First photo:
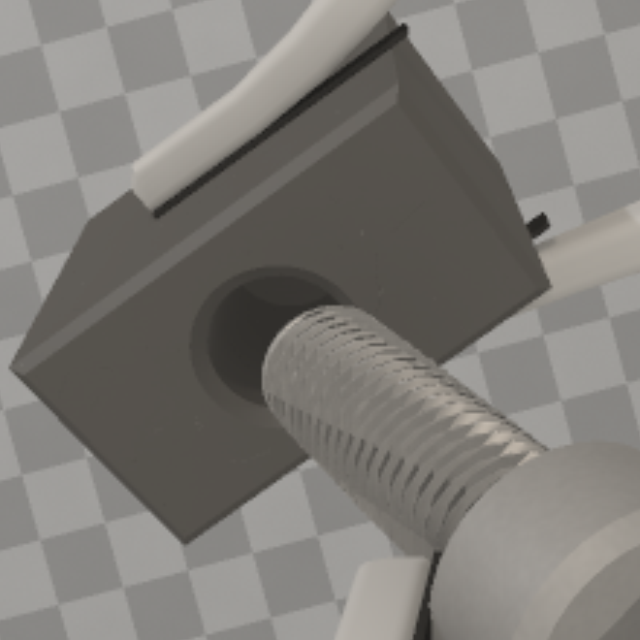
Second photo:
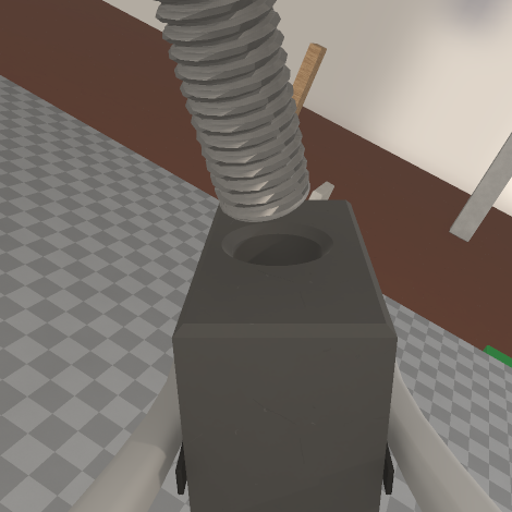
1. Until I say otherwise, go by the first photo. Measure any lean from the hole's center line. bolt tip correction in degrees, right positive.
21

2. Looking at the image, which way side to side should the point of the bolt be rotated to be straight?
Right

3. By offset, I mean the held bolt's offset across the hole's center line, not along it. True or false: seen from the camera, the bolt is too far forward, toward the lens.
True

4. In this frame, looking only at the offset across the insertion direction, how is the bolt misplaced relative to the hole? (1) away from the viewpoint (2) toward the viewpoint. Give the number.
2

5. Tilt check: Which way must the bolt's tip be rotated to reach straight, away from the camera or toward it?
The tip must be rotated 4° toward the camera.

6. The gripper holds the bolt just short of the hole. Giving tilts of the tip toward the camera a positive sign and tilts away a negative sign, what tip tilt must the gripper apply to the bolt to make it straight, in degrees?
+4°

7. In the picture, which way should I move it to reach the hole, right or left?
left

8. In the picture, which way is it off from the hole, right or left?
right
